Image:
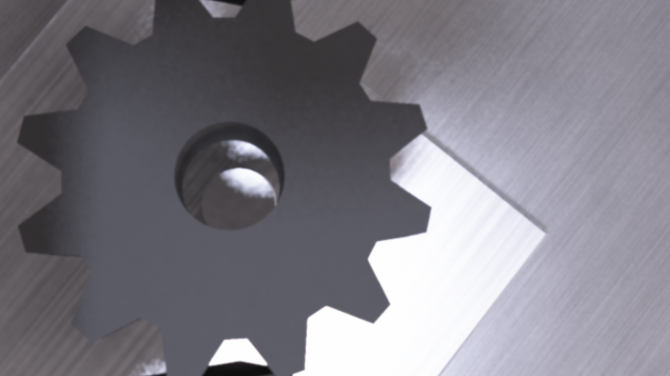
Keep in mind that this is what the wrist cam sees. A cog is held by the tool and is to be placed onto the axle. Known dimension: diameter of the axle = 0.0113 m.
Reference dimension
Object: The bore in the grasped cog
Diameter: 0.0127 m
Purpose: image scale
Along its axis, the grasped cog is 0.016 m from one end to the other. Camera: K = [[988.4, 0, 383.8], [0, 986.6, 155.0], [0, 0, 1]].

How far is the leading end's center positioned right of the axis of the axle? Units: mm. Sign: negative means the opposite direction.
0.0
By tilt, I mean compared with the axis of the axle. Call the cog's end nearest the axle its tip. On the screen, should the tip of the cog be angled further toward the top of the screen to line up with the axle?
Yes
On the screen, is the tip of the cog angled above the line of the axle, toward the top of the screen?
No
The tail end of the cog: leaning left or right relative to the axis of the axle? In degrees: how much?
right, 2°
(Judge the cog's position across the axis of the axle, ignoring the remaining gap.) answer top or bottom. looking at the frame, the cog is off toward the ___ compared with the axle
top
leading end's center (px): [231, 187]
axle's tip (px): [238, 205]
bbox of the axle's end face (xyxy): [201, 168, 275, 241]
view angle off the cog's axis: 5°
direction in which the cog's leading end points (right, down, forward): [-0.14, 0.12, 0.98]
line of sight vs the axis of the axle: 3°
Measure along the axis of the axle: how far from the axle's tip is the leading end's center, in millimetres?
Can't tell exactly when looking along the axis: about 16 to 33 mm. A side view would help.
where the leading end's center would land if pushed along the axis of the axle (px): [238, 186]
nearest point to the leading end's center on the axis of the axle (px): [231, 209]
